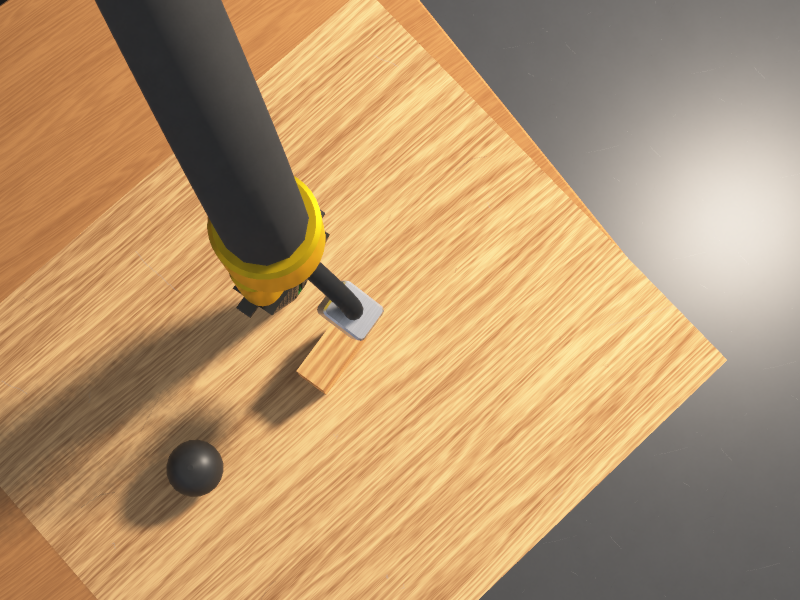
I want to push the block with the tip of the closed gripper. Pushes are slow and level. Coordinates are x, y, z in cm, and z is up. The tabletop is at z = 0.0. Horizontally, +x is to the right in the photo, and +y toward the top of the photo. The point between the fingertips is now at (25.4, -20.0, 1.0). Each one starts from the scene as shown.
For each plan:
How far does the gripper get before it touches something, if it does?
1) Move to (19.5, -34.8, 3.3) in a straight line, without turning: About 13.5 cm
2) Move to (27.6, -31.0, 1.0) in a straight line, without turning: About 4.7 cm
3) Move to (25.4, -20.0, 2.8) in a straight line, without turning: All the way
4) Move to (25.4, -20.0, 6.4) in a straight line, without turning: All the way
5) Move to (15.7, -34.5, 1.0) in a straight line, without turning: About 12.9 cm
